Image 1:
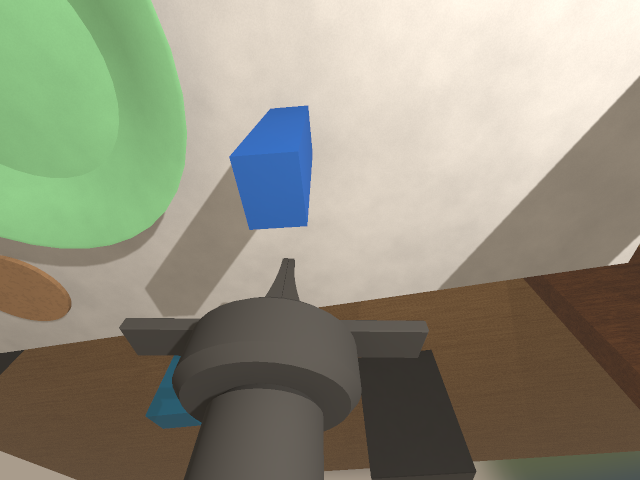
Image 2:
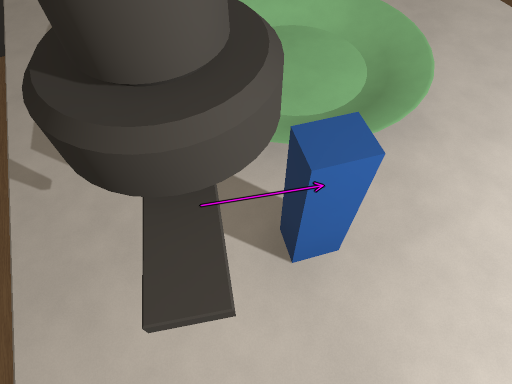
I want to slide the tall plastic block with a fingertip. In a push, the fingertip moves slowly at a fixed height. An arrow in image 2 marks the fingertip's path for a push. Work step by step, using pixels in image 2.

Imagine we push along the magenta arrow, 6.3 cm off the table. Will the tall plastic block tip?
Center of mass: [319, 200]
Path: [200, 205] to [322, 185]
The push is 6.3 cm up, and the edge of the base is 1.6 cm past the center of mass.
Tipping takes table friction over about 0.3, and most tables have more.
Answer: Yes.
